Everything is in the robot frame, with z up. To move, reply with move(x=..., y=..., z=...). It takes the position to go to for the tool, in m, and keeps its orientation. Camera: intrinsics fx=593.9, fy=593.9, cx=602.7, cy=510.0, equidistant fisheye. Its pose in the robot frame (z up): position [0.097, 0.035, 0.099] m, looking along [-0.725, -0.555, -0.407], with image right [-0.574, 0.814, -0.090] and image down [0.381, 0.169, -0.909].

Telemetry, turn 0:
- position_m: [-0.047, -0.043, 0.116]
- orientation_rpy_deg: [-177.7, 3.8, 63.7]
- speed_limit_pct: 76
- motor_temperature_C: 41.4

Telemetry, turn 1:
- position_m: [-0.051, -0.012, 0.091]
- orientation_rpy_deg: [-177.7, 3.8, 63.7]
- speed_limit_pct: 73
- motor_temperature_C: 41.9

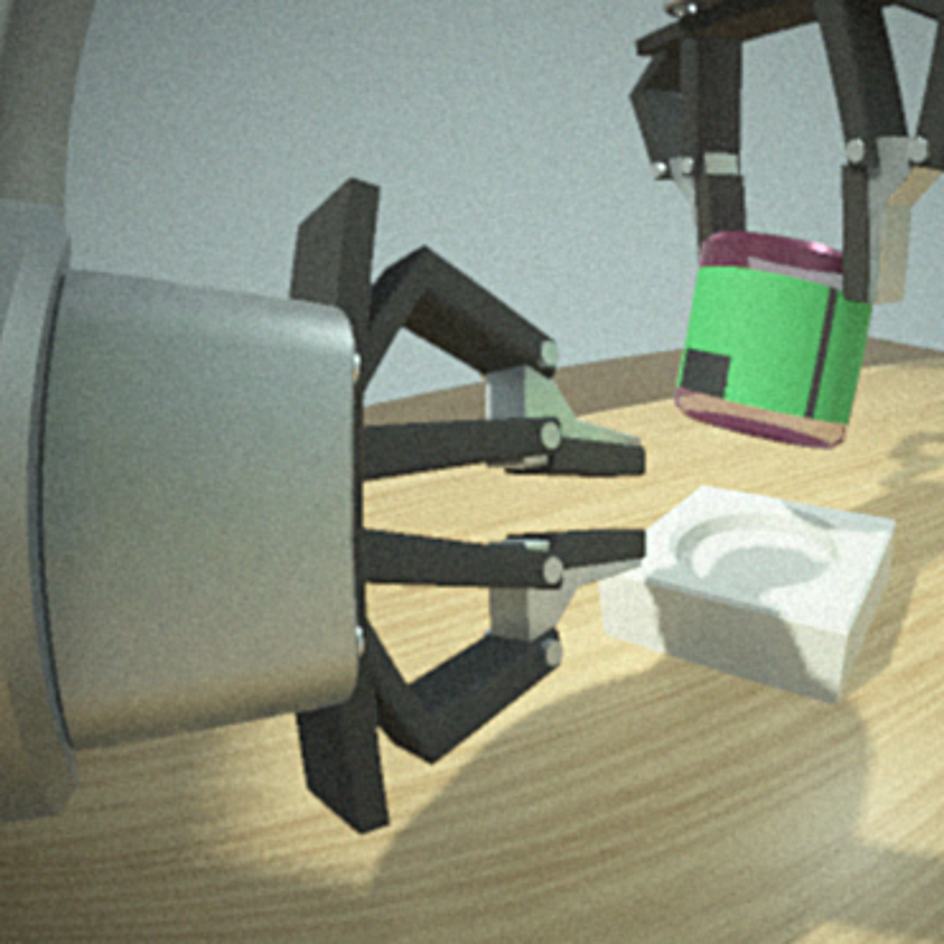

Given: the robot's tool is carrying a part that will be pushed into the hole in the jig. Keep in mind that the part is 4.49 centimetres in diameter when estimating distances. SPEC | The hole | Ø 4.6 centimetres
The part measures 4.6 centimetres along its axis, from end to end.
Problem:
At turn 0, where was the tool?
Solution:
[-0.047, -0.043, 0.116]

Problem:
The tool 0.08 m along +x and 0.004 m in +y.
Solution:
move(x=0.029, y=-0.008, z=0.091)
